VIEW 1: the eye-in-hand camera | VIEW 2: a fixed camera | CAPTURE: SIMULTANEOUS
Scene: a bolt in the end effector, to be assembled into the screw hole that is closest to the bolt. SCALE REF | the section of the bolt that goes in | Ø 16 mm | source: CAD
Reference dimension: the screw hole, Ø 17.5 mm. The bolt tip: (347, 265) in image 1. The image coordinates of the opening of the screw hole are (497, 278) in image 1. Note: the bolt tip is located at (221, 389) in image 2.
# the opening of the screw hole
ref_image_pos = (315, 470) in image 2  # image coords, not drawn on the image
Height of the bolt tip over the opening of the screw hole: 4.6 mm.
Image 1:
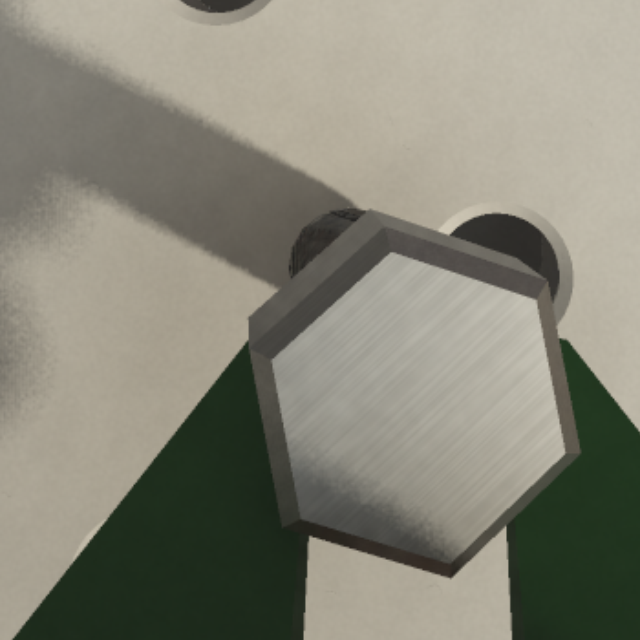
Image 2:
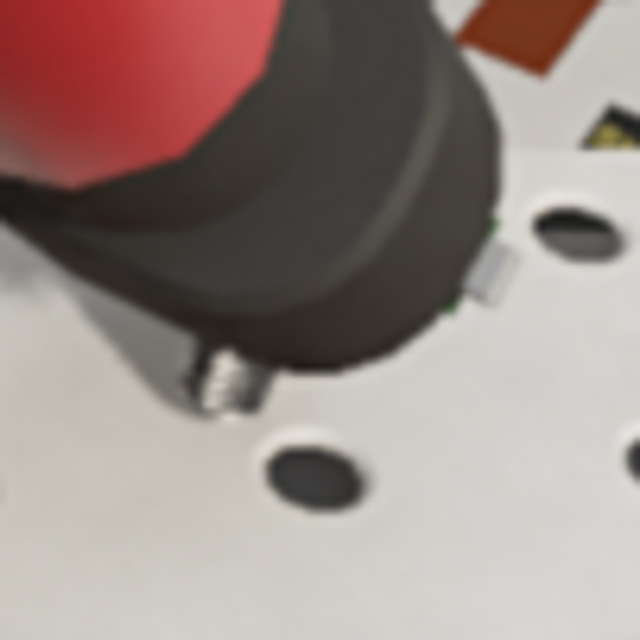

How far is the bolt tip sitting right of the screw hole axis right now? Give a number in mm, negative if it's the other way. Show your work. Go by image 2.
Tip at (221, 389), screw hole at (315, 470)
Gap along the axis ≈ 4.6 mm
Pushed straight in, it lands at (216, 408)
Its miss has a component of 110.3 px left
Scale that way ≈ 5.96 px/mm
Offset = 110.3 / 5.96 = 18.5 mm
Final answer: -18.5
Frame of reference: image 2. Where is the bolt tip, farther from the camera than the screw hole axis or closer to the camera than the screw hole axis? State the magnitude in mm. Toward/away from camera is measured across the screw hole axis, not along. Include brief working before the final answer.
Image 2: tip at (221, 389), screw hole at (315, 470)
Image 1: tip at (347, 265), screw hole at (497, 278)
Let g be the gap along the axis, d the offset away from image 2's camera, and s the offset to the right in image 2
s ≈ -18.5 mm
In image 2 it looks 9.4 mm out along the axis: 0.73 g + 0.69 d + 0.01 s = 9.4
In image 1 it looks -8.5 mm out along the axis: 0.21 g - 0.98 d + 0.03 s = -8.5
Solving: g = 4.5 mm, d = 9.1 mm
Final answer: Farther, 9.1 mm
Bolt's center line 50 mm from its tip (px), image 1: (395, 357)
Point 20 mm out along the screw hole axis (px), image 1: (509, 311)
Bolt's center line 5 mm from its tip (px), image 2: (229, 369)
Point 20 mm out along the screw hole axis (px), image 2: (336, 385)
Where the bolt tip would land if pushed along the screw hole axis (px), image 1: (349, 258)
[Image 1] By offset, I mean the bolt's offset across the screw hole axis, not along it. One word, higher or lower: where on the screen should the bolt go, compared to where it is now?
lower
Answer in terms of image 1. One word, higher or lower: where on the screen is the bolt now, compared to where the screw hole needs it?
higher
